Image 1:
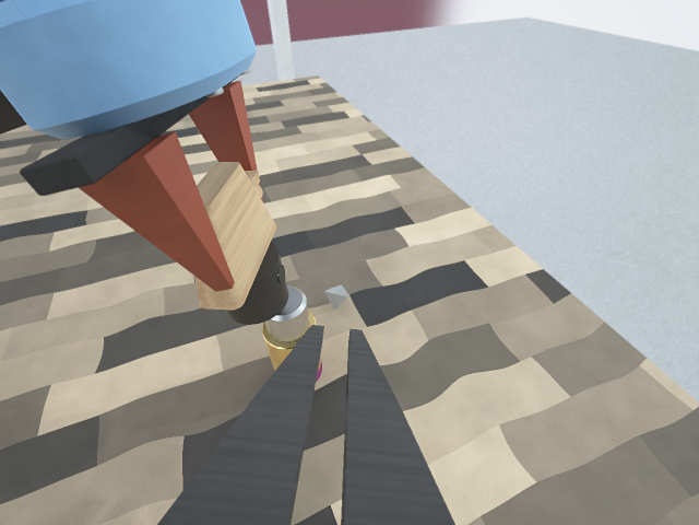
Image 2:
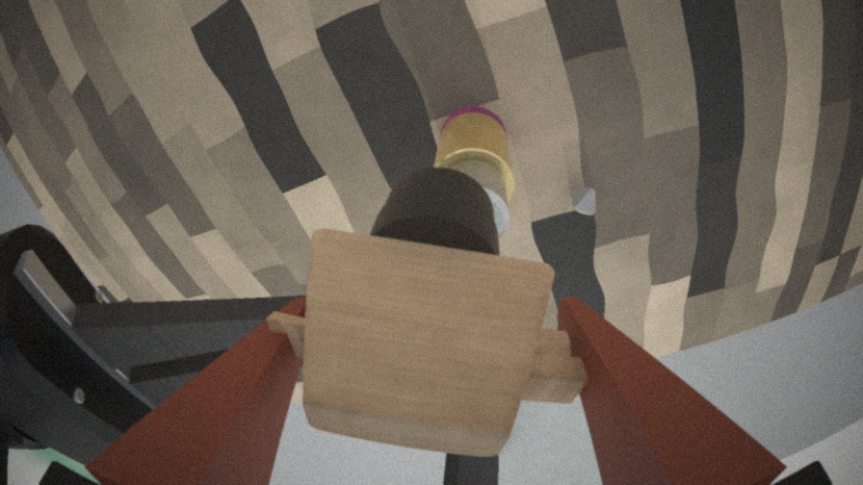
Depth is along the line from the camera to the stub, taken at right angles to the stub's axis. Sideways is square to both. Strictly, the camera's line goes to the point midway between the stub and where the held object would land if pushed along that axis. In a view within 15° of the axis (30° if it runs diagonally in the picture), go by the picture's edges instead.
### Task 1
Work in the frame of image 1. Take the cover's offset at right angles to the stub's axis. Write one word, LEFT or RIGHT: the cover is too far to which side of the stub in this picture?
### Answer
LEFT
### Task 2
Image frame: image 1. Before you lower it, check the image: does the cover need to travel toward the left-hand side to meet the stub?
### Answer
No
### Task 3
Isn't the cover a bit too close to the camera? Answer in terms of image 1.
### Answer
Yes
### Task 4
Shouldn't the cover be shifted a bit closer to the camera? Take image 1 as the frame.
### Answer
No
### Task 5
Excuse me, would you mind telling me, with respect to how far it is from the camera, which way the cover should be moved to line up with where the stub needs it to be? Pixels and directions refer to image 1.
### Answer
Farther from the camera
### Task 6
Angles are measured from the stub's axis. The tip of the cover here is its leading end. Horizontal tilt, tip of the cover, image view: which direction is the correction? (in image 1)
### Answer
Left
